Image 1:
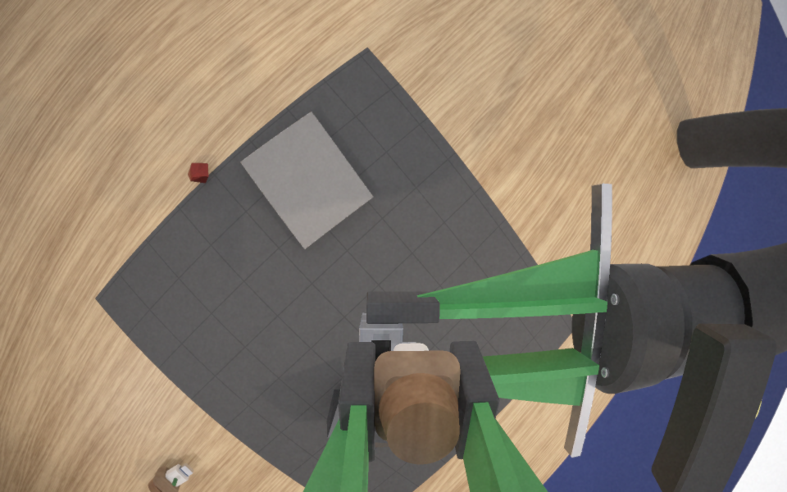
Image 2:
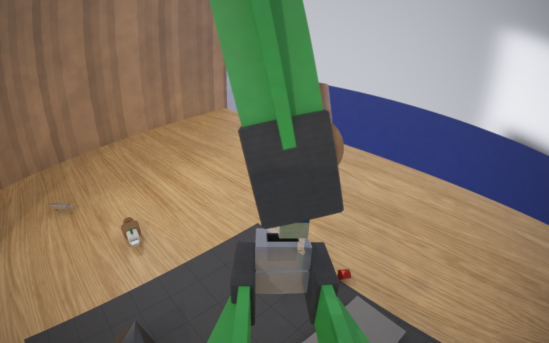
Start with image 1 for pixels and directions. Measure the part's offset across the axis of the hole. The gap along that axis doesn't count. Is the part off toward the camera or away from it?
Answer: toward
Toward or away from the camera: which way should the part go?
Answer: Away from the camera
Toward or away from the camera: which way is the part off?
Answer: Toward the camera
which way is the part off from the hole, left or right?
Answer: right
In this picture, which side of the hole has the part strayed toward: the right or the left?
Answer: It has strayed toward the right.
